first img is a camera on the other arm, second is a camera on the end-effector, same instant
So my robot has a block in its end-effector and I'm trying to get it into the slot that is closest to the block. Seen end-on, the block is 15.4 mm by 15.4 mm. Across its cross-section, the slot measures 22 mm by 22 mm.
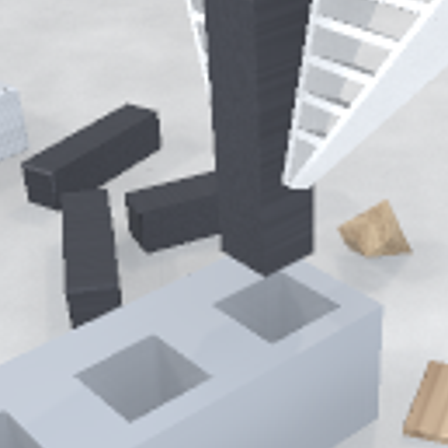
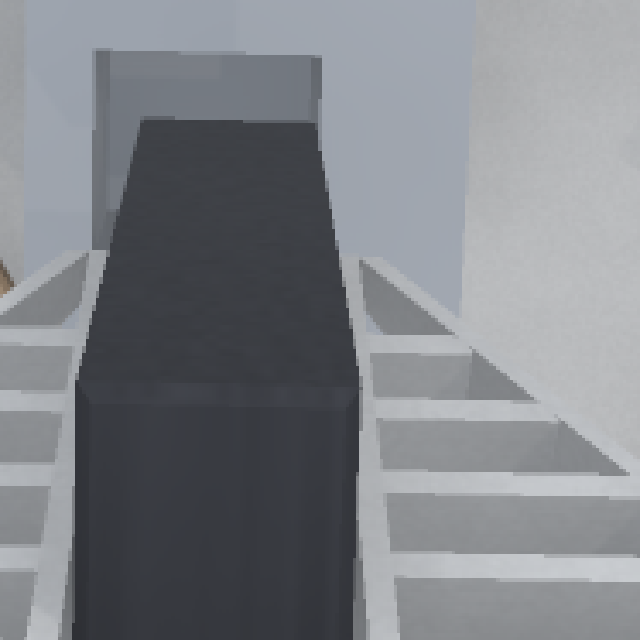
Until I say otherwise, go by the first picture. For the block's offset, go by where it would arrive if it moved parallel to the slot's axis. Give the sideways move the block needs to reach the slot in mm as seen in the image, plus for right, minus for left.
+1.4 mm
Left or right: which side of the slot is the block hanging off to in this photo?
left
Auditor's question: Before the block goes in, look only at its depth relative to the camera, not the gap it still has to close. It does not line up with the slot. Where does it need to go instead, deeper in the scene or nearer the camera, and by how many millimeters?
Nearer the camera, 1.6 mm
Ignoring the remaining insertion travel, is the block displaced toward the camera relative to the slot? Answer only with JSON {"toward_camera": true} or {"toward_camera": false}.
{"toward_camera": false}
